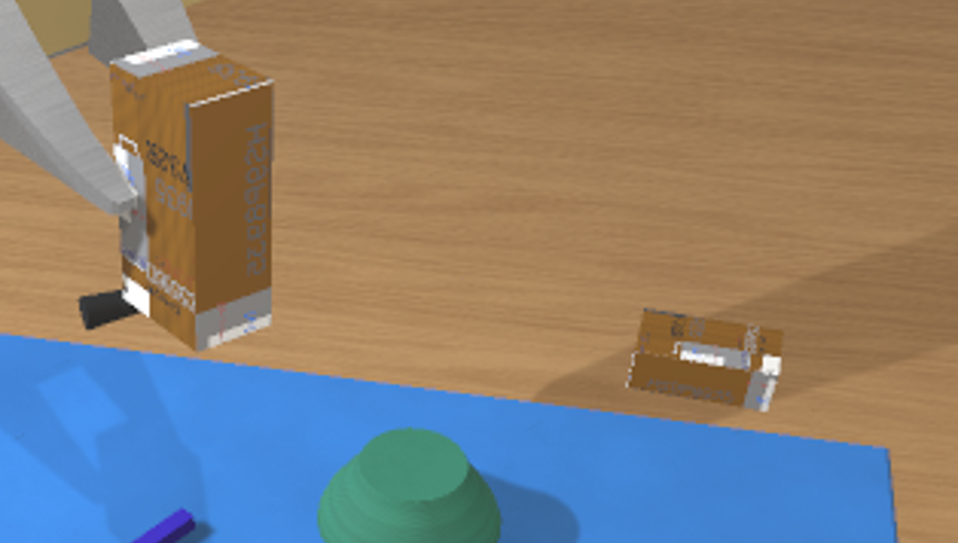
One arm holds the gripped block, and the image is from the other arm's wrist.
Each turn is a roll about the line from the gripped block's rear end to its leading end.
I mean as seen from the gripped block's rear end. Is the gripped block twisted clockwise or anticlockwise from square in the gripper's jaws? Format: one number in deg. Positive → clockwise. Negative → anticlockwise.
-4.8
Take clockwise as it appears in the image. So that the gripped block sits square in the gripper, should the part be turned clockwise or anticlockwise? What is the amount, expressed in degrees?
anticlockwise, 4.8°
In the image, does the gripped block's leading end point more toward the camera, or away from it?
toward
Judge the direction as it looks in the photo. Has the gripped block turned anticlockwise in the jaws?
no
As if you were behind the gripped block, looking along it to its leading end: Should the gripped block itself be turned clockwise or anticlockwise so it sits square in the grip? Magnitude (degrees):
clockwise, 4.8°
